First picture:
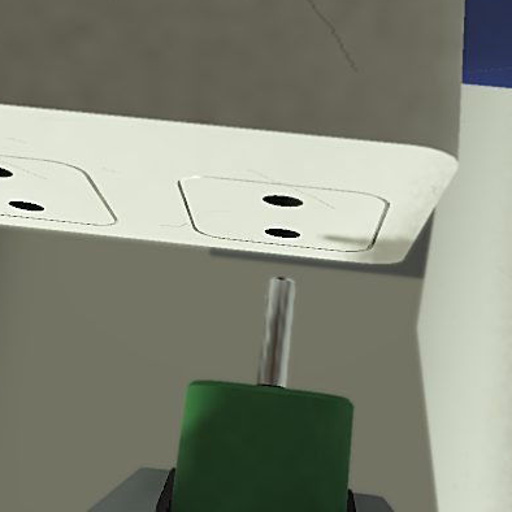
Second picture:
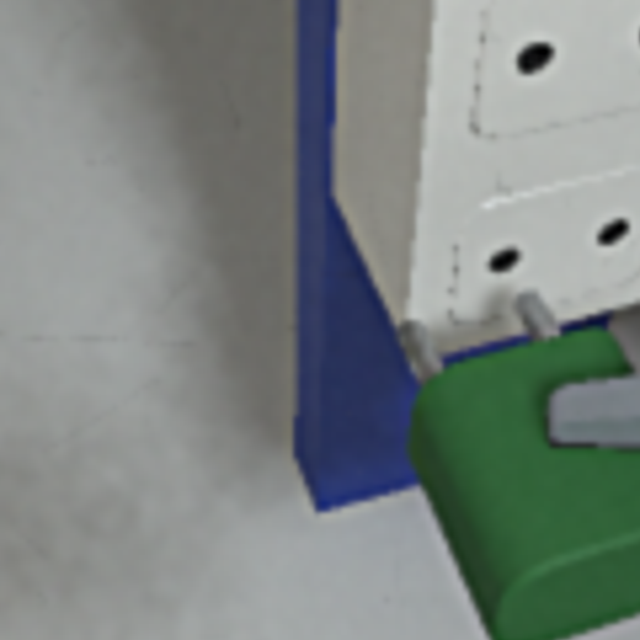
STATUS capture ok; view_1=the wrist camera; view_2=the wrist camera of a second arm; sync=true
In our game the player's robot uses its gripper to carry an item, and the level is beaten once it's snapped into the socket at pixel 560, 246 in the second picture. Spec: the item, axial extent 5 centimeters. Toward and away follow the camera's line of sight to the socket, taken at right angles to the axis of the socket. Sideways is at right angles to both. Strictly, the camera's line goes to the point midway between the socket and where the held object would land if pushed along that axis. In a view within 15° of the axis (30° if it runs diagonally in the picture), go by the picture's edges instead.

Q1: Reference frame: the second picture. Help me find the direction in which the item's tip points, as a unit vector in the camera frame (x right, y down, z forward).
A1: [-0.29, -0.68, 0.68]
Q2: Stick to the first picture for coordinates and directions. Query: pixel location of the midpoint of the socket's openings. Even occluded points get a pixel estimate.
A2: (282, 218)
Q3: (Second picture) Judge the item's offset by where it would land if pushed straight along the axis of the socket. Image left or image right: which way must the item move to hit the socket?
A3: Image right
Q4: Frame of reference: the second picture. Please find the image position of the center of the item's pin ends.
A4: (467, 311)
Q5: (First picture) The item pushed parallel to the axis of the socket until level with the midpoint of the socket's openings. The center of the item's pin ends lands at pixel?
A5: (285, 246)
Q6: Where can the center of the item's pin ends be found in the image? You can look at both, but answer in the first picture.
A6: (281, 290)
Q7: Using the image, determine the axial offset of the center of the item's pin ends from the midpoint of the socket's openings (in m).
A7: 0.0073 m
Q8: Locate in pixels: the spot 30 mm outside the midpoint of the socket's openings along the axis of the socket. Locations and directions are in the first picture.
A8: (260, 431)
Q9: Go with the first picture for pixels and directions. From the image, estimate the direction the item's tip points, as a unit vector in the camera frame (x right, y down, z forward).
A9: [0.11, -0.93, 0.35]
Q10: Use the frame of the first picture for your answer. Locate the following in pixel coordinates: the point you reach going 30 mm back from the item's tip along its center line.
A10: (260, 486)
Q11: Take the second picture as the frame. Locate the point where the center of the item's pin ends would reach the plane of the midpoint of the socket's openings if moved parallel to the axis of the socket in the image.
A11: (449, 276)
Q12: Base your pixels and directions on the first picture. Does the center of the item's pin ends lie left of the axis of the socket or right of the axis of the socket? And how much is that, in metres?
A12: Right, 0.0009 m
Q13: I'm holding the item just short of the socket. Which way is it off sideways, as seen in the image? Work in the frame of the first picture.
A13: Right.
